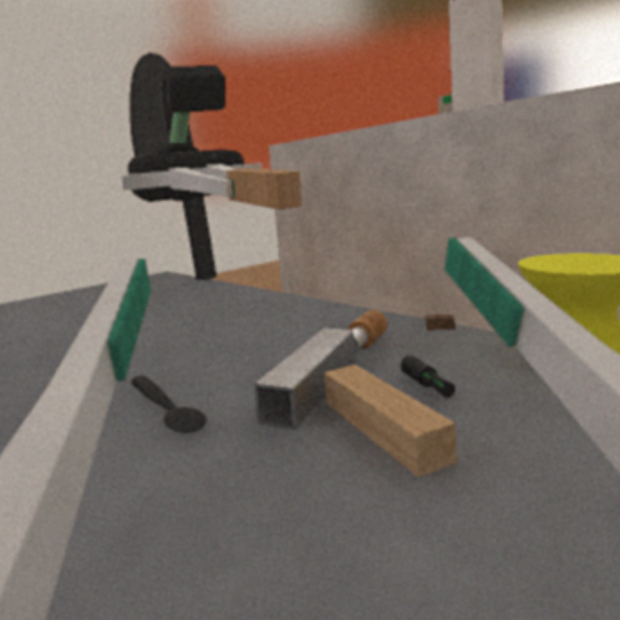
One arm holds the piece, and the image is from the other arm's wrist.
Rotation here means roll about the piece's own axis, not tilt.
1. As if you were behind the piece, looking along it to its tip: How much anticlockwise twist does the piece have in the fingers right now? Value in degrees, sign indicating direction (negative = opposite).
0

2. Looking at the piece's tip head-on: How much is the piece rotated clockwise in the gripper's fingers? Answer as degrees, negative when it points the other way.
0
